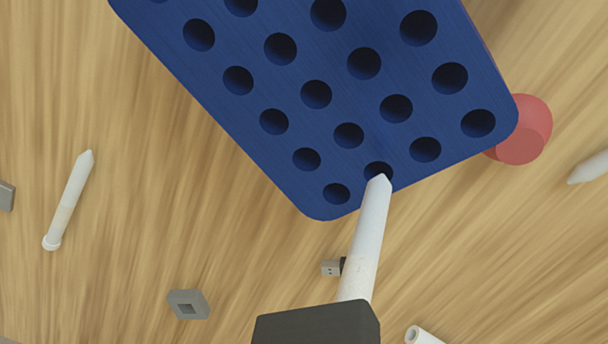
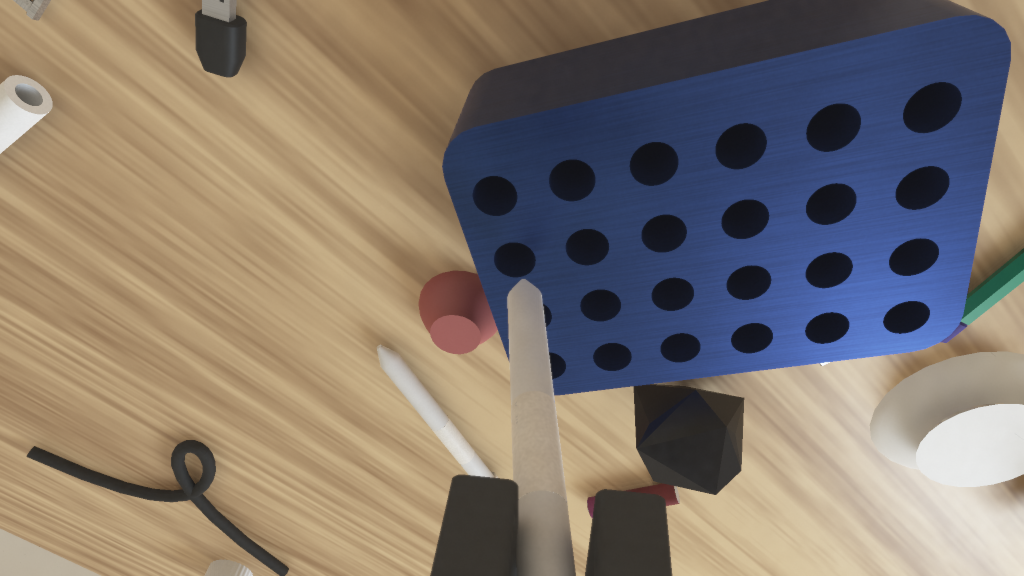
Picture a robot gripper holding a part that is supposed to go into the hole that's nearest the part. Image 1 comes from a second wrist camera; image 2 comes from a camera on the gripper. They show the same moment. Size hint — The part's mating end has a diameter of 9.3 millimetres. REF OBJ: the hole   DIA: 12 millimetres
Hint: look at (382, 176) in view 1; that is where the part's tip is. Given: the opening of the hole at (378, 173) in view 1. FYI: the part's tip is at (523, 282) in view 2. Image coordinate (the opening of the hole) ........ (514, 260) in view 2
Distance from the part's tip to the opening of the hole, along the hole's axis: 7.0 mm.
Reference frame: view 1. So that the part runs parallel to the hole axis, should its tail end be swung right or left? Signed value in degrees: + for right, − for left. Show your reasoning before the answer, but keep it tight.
Tip at (382, 176)
50 mm back along its center line: (360, 265)
If it were straight, that would be at (379, 276)
The difference has a component of 18.7 px left
At about 3.46 px/mm, that's 18.7 / 3.46 = 5.4 mm
Its tail end leans asin(5.4 / 50) = 6° that way, so its tip points right
Answer: 6

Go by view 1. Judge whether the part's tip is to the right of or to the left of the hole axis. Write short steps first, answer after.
Tip at (382, 176), hole at (378, 173)
Gap along the axis ≈ 7.0 mm
Pushed straight in, it lands at (382, 165)
Its miss has a component of 3.8 px right
Scale that way ≈ 2.54 px/mm
Offset = 3.8 / 2.54 = 1.5 mm
Answer: right

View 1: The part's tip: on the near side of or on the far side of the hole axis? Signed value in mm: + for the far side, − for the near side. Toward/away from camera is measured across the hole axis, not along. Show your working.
View 1: tip at (382, 176), hole at (378, 173)
View 2: tip at (523, 282), hole at (514, 260)
Let g be the gap along the axis, d the offset away from view 1's camera, and s the offset to the right in view 1
s ≈ 1.5 mm
In view 1 it looks 1.1 mm out along the axis: 0.58 g + 0.81 d - 0.01 s = 1.1
In view 2 it looks 3.3 mm across the axis (right is positive): -0.98 d - 0.22 s = 3.3
Solving: g = 7.1 mm, d = -3.7 mm
Answer: -3.7

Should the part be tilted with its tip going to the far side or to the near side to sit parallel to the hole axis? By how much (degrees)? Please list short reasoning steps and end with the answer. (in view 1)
If it were straight, the part would be seen about 36° from end-on
It's seen about 32° from end-on
Its tail end leans 36 - 32 = 4° to the near side, so its tip points to the far side
Answer: near side, 4°
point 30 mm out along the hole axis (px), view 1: (376, 223)
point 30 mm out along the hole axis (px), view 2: (505, 328)
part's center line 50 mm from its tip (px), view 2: (533, 407)
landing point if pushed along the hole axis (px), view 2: (525, 268)

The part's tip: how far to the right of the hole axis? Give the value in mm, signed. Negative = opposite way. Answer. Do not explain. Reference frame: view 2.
3.2

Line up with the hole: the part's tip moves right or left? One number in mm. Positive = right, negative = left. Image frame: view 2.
-3.2
